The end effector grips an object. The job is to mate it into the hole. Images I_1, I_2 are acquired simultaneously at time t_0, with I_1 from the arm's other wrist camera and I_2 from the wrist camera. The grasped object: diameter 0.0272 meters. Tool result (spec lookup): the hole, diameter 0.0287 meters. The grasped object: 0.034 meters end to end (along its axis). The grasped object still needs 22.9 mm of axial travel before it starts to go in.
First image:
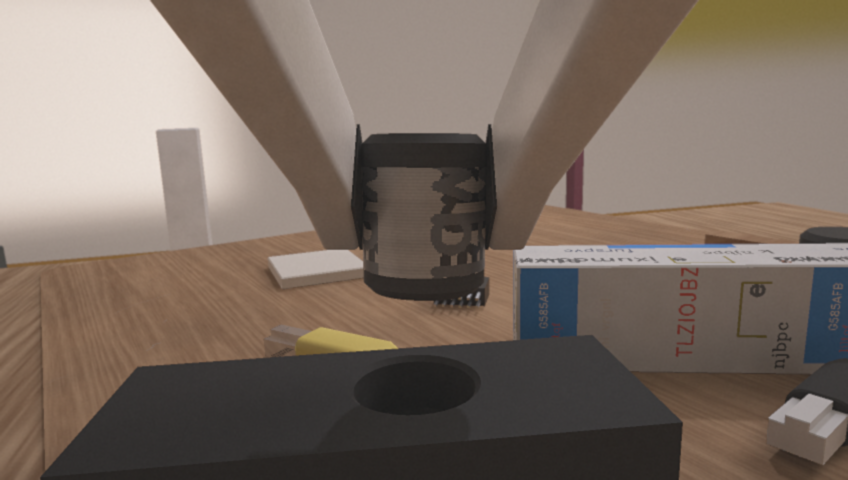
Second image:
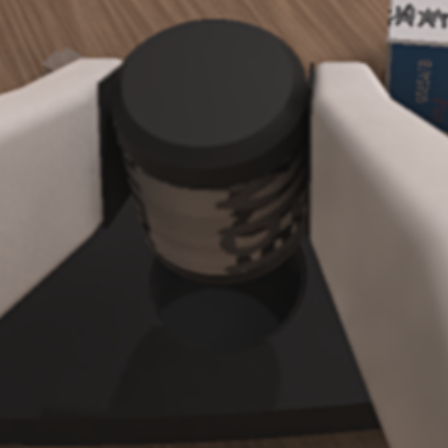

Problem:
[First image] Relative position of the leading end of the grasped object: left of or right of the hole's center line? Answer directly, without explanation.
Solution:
Right
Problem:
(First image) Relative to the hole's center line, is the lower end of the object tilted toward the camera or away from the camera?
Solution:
Toward
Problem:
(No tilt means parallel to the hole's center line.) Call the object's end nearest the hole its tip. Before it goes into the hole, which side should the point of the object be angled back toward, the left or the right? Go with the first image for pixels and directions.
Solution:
It should be angled back toward the right.
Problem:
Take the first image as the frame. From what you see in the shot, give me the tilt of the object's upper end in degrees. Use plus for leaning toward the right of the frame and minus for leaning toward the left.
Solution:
1.9°
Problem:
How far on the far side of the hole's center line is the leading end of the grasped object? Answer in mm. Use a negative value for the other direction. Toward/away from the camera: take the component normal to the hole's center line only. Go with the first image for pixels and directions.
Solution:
0
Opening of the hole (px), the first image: (414, 381)
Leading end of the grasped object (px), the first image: (423, 288)
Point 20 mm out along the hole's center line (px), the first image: (411, 300)
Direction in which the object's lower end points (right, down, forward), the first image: [0.00, 0.99, 0.14]
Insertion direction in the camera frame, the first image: [0.03, 0.98, 0.21]
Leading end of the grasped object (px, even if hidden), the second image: (225, 218)
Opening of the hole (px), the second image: (223, 275)
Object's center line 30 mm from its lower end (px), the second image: (209, 99)
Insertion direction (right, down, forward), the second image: [0.06, 0.66, 0.75]
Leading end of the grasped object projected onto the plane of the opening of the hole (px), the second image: (239, 277)
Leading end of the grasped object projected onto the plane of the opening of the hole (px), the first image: (427, 381)
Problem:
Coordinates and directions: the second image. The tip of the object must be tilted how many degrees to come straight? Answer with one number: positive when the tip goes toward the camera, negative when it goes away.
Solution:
-3.4°
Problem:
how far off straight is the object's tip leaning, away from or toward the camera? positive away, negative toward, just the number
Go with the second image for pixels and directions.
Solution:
-3.4°
